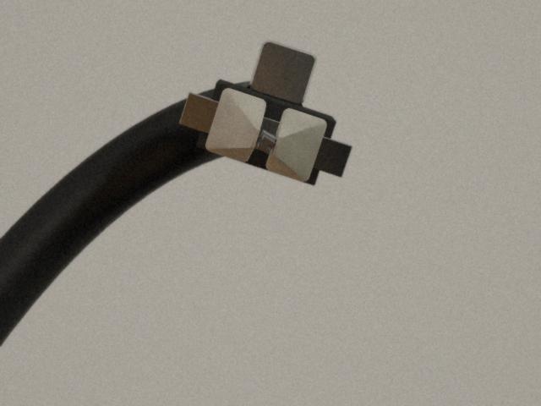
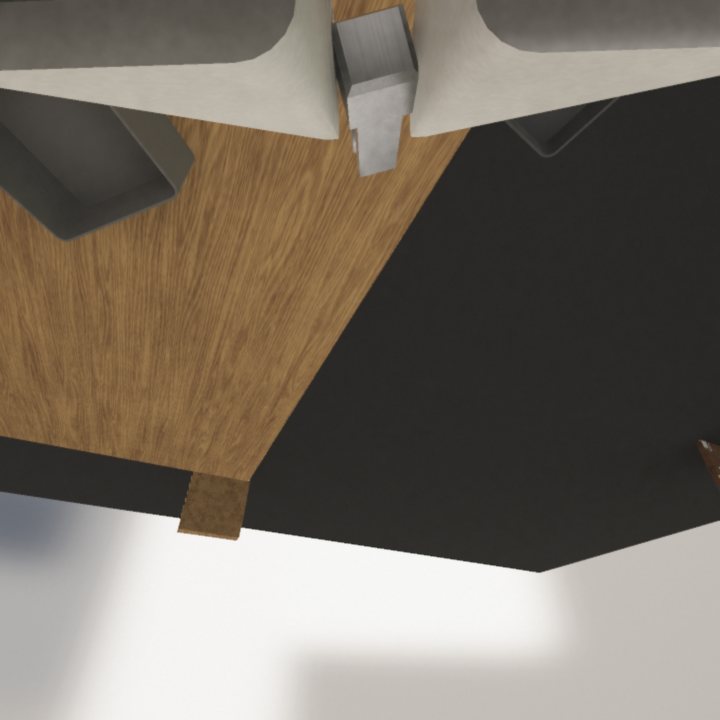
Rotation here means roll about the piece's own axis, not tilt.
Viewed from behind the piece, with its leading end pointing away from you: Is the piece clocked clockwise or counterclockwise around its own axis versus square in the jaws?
counterclockwise
